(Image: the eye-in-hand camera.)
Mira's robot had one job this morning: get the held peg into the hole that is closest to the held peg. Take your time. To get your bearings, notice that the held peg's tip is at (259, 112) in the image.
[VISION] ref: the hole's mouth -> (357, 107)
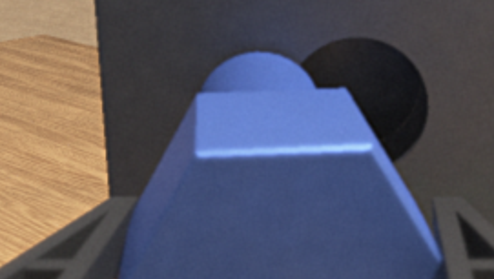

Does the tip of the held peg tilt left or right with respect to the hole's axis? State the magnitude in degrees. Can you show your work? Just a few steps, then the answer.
Tip at (259, 112)
50 mm back along its center line: (274, 205)
If it were straight, that would be at (240, 205)
The difference has a component of 34.2 px right
At about 6.99 px/mm, that's 34.2 / 6.99 = 4.9 mm
Its tail end leans asin(4.9 / 50) = 6° that way, so its tip points left
Answer: Left, 6 degrees
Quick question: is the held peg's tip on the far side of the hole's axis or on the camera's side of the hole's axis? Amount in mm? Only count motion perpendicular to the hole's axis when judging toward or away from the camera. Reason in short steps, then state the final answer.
Tip at (259, 112), hole at (357, 107)
Gap along the axis ≈ 2.3 mm
Pushed straight in, it lands at (259, 109)
Its miss has a component of 6.5 px away from the camera
Scale that way ≈ 5.13 px/mm
Offset = 6.5 / 5.13 = 1.3 mm
Answer: Far side, 1.3 mm
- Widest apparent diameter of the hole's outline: 143 px
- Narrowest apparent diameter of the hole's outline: 138 px
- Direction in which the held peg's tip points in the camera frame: [-0.14, -0.31, 0.94]
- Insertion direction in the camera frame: [-0.04, -0.31, 0.95]
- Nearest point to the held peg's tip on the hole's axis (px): (357, 111)
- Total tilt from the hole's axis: 6 degrees
